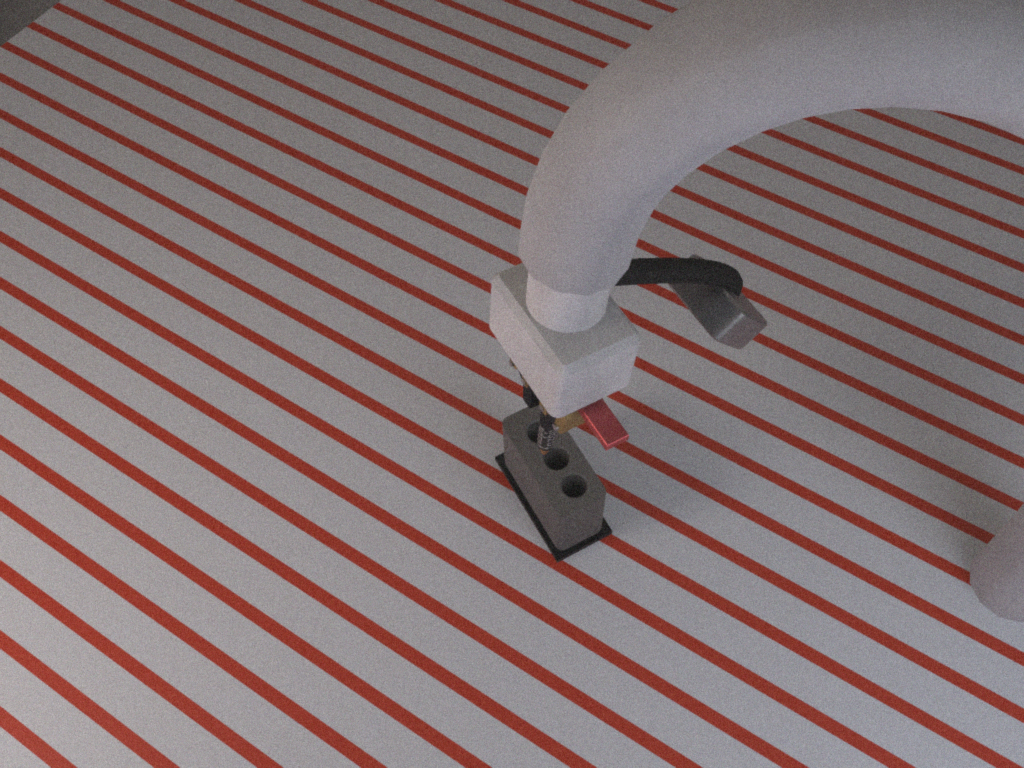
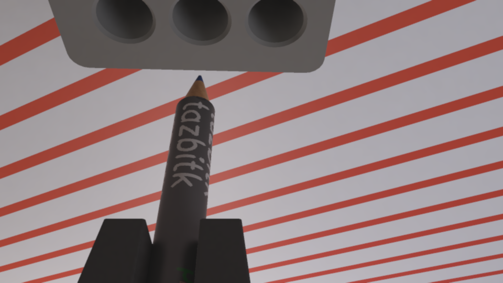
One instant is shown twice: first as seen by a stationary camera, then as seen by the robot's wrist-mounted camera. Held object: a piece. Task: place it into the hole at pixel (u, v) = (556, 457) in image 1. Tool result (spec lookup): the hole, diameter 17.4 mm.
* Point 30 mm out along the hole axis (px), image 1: [557, 436]
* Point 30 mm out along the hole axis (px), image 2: [191, 87]
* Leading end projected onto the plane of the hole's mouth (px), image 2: [203, 47]
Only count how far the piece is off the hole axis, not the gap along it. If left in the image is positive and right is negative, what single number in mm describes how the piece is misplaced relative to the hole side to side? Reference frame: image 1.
+8.9 mm
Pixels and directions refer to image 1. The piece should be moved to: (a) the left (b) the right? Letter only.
b
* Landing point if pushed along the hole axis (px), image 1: [543, 465]
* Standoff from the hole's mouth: 14.0 mm
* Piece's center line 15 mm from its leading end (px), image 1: [545, 444]
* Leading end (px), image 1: [543, 455]
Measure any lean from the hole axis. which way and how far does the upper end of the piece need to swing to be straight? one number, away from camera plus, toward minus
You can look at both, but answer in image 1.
-2°
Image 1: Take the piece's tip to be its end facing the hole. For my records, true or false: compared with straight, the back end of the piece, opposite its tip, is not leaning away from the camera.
False
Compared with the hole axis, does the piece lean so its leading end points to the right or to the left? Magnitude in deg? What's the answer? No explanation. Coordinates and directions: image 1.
4 degrees left
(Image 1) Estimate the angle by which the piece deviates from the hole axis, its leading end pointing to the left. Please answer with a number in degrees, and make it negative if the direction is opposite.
4
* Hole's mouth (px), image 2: [200, 20]
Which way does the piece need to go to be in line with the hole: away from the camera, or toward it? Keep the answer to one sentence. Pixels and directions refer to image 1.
It needs to go away from the camera.
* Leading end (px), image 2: [199, 76]
